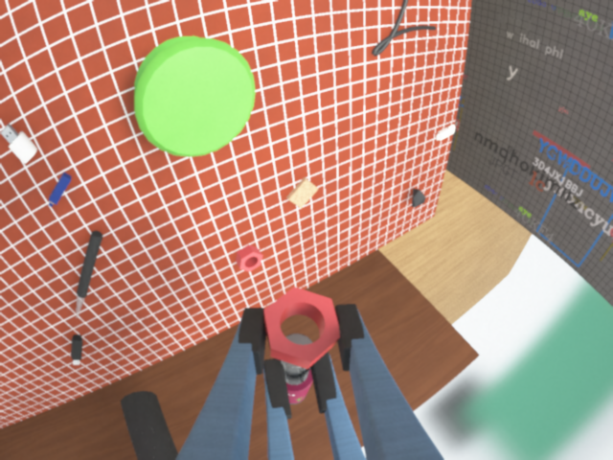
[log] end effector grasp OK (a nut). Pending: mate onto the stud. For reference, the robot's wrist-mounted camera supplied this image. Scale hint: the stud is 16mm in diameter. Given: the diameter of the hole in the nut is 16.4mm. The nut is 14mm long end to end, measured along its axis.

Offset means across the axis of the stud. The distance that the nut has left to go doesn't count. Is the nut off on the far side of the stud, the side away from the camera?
Yes

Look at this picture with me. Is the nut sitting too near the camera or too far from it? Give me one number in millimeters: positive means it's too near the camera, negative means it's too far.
-4.1 mm

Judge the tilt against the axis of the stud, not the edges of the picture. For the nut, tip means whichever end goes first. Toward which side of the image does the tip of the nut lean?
Left
